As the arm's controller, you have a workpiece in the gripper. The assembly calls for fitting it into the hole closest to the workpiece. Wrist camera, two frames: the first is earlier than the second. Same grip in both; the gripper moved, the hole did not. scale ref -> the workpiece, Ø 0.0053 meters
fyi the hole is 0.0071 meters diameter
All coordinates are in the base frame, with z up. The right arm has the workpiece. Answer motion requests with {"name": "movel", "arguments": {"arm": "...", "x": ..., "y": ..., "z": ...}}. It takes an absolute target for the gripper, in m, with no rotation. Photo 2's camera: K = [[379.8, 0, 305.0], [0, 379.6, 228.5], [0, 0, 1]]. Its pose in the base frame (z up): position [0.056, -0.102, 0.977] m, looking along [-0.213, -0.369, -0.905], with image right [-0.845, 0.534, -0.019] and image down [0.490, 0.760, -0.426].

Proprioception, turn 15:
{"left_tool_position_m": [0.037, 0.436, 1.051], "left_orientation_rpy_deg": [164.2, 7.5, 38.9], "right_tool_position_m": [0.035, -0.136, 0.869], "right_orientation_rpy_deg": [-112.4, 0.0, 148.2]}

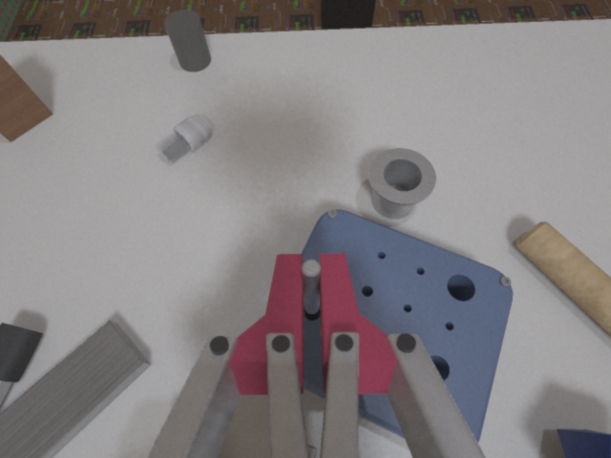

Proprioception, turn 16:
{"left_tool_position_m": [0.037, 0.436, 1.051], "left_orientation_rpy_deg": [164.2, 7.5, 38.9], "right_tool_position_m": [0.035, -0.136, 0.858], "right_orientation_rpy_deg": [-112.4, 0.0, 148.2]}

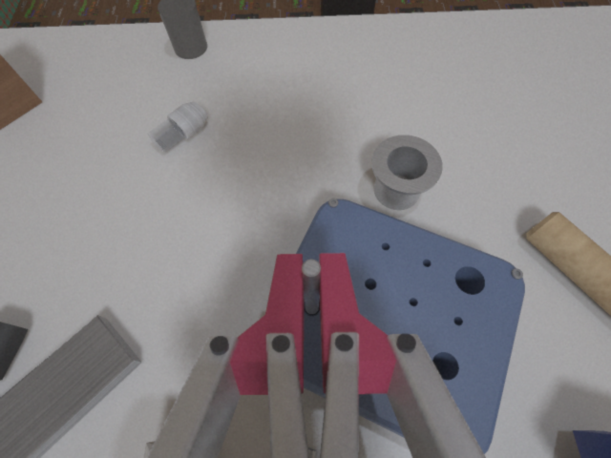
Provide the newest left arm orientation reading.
[164.2, 7.5, 38.9]
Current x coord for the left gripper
0.037
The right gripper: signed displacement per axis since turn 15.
[0.000, 0.000, -0.011]
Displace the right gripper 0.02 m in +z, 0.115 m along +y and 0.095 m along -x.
{"name": "movel", "arguments": {"arm": "right", "x": -0.060, "y": -0.021, "z": 0.878}}
